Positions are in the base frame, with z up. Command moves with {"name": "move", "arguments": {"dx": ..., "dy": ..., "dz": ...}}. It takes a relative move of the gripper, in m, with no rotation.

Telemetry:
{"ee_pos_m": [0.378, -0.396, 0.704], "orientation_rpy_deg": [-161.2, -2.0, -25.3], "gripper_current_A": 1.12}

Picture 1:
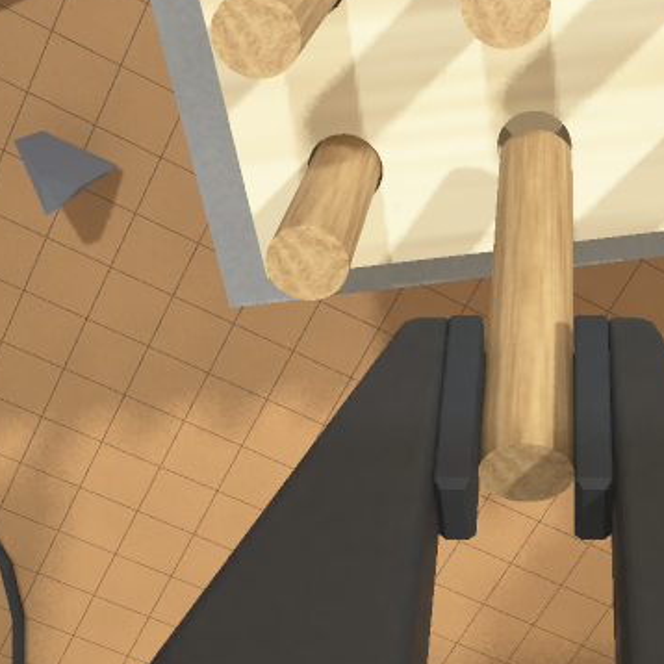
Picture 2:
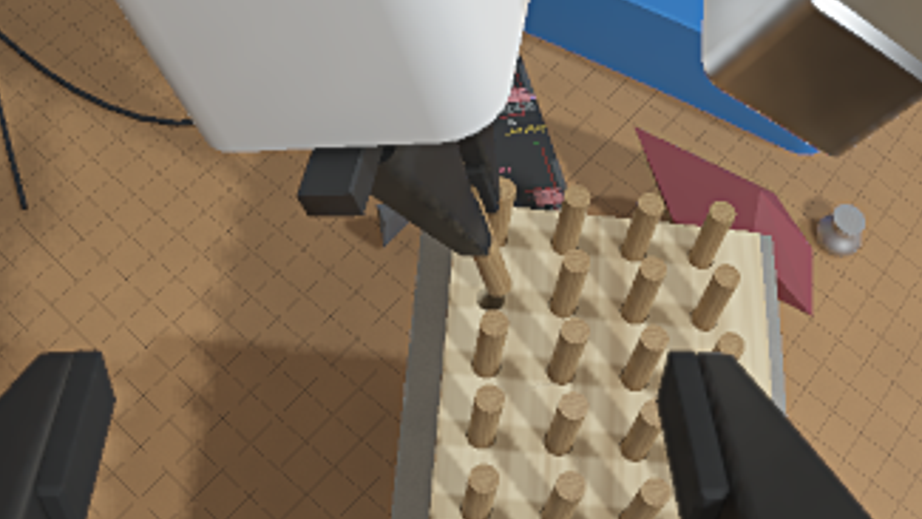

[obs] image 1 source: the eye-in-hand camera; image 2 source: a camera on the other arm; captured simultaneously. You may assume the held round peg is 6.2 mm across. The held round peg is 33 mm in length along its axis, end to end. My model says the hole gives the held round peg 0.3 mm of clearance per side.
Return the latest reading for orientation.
[-161.2, -2.0, -25.3]
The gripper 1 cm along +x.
{"name": "move", "arguments": {"dx": 0.010, "dy": 0.000, "dz": 0.000}}
